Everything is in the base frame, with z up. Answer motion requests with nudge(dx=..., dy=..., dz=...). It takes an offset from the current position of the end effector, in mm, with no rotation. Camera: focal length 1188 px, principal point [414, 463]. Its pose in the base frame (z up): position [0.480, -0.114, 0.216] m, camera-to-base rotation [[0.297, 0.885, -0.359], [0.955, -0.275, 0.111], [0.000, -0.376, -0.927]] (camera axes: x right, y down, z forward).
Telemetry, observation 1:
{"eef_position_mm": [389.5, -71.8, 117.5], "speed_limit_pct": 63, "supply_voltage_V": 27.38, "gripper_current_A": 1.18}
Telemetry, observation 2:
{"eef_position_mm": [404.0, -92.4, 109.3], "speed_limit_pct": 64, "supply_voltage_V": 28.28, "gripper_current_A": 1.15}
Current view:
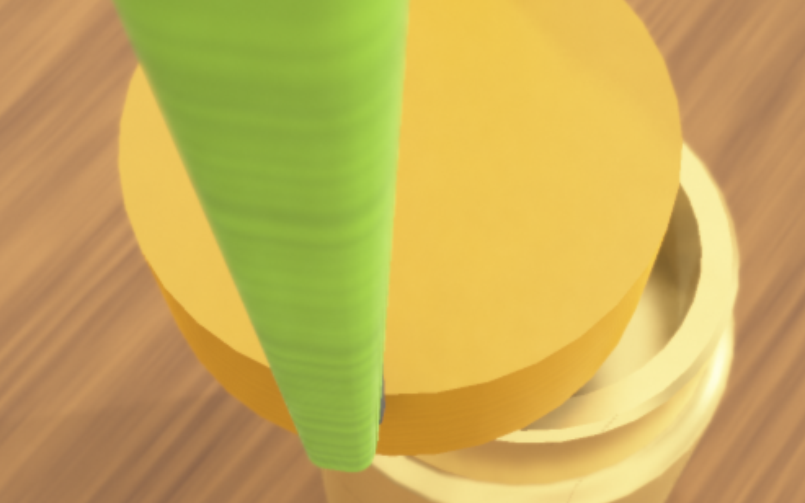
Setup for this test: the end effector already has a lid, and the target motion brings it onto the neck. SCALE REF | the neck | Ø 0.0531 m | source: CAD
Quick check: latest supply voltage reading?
28.28 V

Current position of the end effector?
[404.0, -92.4, 109.3]

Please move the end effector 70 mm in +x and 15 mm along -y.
nudge(dx=70.0, dy=-15.0, dz=0.0)

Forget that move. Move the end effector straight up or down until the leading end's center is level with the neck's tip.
nudge(dx=0.0, dy=0.0, dz=-5.1)
